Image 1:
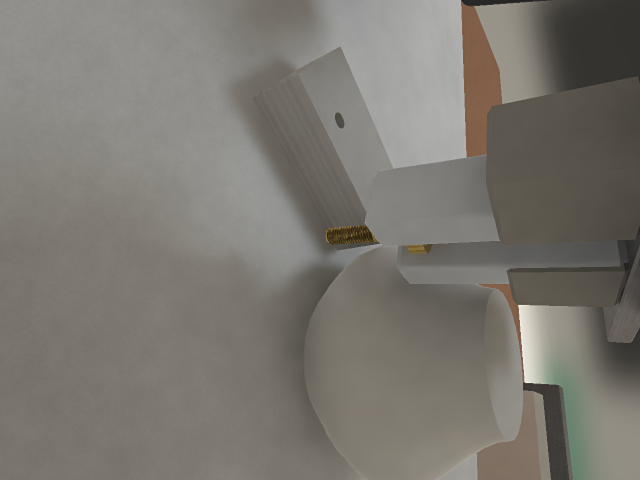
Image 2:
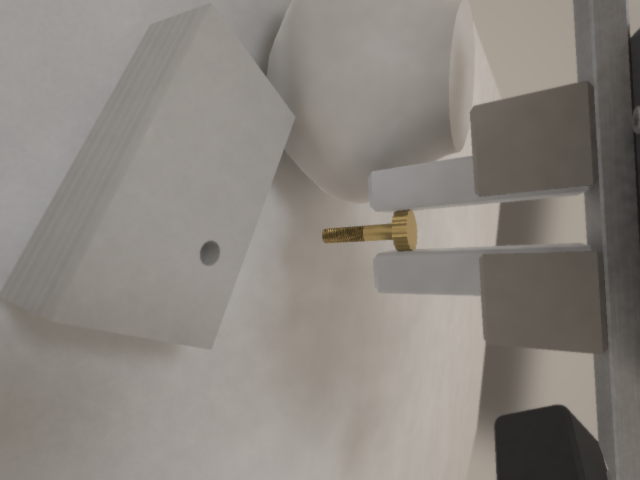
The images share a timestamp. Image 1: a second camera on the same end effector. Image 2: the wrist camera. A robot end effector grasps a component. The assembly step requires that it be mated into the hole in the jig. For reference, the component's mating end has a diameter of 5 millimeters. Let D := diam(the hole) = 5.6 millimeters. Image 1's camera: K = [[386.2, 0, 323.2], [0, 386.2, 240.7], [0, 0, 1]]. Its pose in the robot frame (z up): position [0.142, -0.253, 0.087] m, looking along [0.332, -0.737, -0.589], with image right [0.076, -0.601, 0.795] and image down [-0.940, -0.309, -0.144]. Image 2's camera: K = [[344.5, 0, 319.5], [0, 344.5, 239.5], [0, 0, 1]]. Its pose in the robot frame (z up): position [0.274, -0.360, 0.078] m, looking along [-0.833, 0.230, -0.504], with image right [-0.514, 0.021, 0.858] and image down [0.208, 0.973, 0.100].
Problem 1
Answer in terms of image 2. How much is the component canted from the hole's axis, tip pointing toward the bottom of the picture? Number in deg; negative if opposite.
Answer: 8.8
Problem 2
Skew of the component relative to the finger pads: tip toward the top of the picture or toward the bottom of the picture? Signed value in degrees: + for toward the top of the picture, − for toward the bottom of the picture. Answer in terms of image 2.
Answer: 0.0
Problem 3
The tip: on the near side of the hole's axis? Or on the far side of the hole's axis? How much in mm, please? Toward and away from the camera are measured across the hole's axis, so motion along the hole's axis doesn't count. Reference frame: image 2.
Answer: 43.8 mm to the far side
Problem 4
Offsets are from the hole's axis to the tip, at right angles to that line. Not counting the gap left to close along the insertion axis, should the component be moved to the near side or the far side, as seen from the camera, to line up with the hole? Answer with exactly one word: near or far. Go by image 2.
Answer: near
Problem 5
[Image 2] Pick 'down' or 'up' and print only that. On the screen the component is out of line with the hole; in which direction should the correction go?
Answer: down
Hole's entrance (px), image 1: (339, 120)
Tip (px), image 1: (329, 236)
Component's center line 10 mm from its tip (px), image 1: (361, 234)
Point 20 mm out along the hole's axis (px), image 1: (392, 99)
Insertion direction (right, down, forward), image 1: [-0.80, 0.14, 0.59]
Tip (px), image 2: (325, 236)
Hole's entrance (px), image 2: (210, 253)
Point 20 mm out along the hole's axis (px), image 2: (284, 266)
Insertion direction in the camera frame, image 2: [-0.86, -0.10, 0.50]
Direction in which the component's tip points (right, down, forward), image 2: [-0.87, 0.05, 0.49]
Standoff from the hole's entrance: 3.1 mm
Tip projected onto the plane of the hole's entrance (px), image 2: (316, 235)
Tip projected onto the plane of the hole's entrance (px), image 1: (320, 237)
